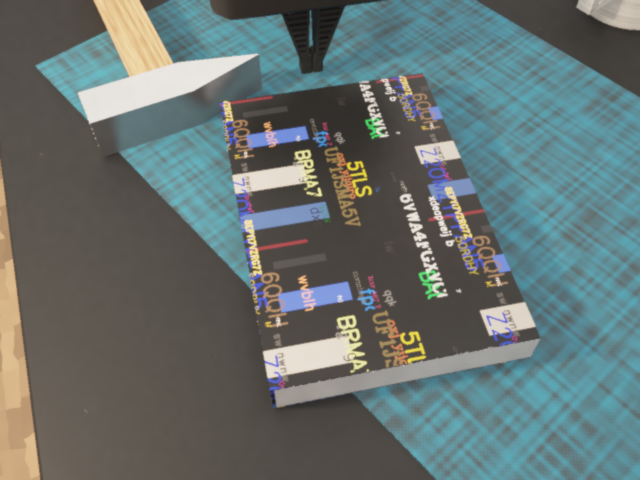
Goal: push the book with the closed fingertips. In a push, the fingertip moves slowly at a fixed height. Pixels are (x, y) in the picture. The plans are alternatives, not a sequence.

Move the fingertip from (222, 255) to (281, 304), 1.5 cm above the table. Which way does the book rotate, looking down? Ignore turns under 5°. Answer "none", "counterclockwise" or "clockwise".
counterclockwise

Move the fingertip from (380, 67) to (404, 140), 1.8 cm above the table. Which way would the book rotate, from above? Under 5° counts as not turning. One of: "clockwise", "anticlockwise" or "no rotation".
clockwise

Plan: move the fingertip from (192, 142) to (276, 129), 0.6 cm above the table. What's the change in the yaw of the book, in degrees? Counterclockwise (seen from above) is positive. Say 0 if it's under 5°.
-15

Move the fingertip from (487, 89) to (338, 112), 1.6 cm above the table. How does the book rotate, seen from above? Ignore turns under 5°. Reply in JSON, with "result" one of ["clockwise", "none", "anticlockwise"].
{"result": "anticlockwise"}

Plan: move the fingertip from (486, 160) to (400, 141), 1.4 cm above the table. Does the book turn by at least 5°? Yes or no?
Yes

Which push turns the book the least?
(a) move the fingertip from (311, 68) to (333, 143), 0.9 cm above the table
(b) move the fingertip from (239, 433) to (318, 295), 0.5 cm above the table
(a)

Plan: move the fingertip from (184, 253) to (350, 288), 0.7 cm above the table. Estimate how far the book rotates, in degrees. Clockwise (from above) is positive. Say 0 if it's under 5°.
-27

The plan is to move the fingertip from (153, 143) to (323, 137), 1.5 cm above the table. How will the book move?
It slides, and turns clockwise by about 25° (seen from above).

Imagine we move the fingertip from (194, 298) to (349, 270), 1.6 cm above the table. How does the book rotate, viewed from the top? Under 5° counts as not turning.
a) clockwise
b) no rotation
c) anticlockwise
c

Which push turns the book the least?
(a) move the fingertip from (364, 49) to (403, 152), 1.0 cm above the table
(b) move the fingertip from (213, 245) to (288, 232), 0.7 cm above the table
(b)
